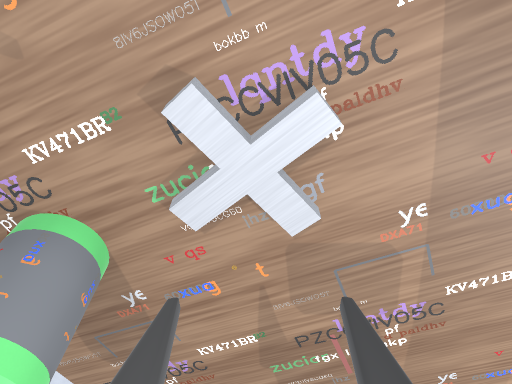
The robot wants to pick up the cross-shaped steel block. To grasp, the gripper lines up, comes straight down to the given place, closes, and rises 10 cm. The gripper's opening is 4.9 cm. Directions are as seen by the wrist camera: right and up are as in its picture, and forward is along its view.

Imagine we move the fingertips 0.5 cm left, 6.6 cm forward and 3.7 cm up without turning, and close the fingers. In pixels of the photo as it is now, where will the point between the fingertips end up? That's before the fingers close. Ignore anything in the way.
(247, 185)

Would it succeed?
No

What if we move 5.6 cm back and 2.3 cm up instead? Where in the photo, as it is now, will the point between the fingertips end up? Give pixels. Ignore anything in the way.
(264, 270)

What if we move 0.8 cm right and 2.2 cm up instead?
(284, 230)
